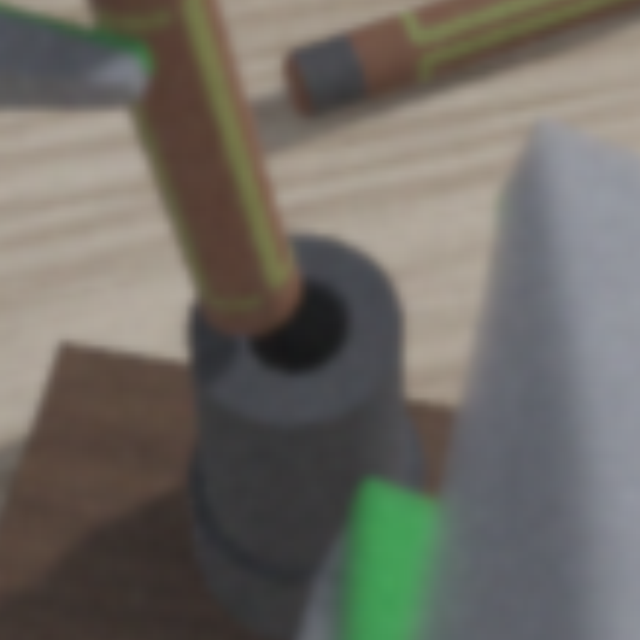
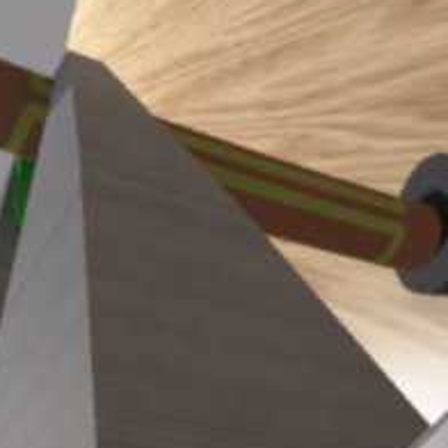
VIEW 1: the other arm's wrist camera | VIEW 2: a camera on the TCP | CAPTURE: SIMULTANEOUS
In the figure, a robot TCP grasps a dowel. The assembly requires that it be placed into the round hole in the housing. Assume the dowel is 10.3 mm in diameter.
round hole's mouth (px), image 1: (295, 325)
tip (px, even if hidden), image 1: (250, 293)
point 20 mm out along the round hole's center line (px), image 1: (286, 214)
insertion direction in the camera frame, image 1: [-0.01, 0.69, 0.72]
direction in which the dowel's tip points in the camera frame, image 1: [0.06, 0.59, 0.81]
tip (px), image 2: (423, 240)
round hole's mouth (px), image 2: (429, 223)
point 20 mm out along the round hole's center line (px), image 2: (317, 206)
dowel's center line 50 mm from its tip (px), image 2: (117, 146)
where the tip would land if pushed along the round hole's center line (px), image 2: (440, 242)
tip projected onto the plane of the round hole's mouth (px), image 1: (252, 310)
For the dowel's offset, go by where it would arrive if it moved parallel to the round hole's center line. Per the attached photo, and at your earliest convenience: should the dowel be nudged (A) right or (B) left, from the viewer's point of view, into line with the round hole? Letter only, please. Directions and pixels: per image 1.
A
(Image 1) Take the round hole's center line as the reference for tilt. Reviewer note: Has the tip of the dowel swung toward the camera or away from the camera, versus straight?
The tip has swung 7° away from the camera.
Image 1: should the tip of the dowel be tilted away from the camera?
no
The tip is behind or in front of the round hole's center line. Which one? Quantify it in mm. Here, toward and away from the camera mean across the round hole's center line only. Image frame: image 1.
behind, 2.3 mm
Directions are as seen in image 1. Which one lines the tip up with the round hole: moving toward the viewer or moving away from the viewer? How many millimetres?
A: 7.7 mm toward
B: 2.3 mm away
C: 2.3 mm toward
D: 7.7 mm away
C
